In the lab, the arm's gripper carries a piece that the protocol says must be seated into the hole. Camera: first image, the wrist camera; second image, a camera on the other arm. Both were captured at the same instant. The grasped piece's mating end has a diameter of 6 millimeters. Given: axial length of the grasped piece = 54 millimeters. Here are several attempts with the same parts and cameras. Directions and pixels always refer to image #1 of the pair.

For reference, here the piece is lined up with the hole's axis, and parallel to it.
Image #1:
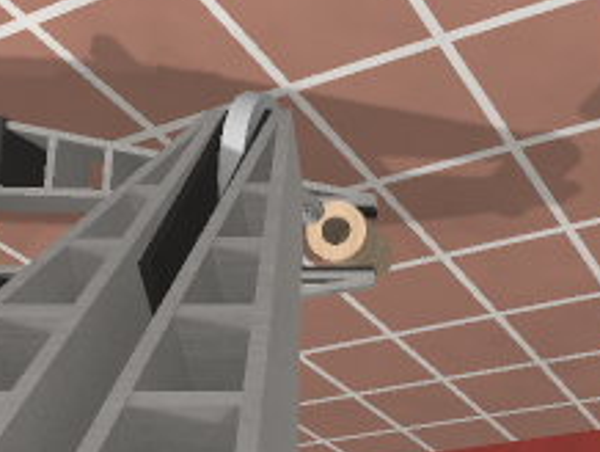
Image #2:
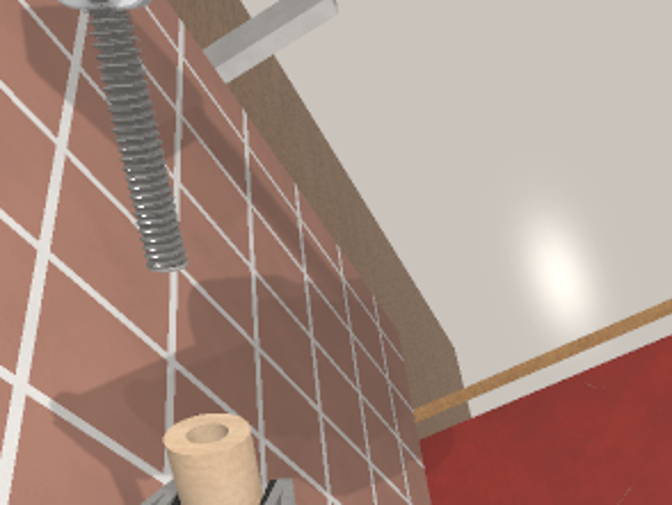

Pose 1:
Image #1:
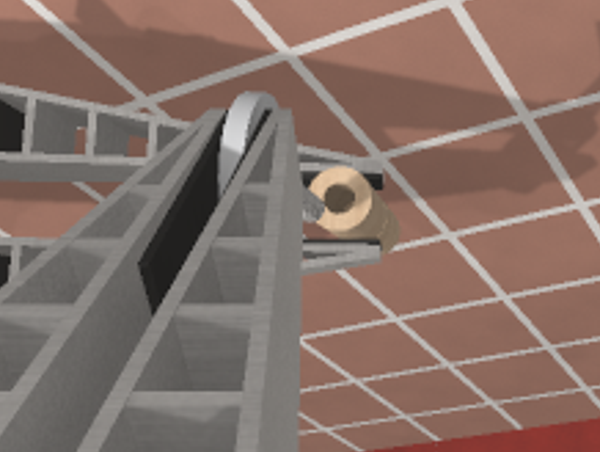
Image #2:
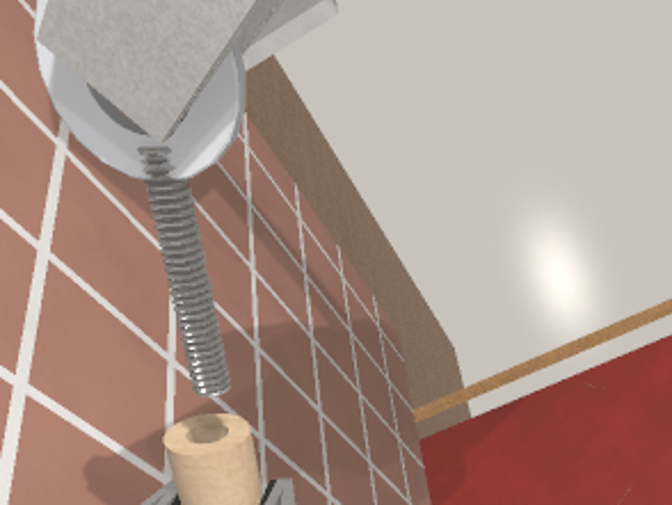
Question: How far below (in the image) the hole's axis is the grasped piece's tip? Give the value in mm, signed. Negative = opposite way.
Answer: 3.9
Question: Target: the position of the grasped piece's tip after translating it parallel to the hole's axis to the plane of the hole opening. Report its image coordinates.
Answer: (320, 216)
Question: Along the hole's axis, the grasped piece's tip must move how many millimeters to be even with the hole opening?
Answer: 10.1 mm
